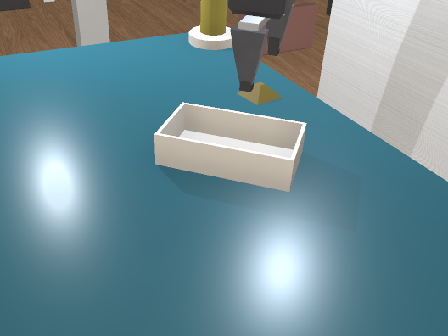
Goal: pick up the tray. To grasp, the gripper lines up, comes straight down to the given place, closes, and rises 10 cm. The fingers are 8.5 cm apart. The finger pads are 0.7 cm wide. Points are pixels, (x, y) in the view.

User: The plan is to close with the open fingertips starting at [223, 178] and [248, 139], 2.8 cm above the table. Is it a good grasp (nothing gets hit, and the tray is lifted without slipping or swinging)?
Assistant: Yes
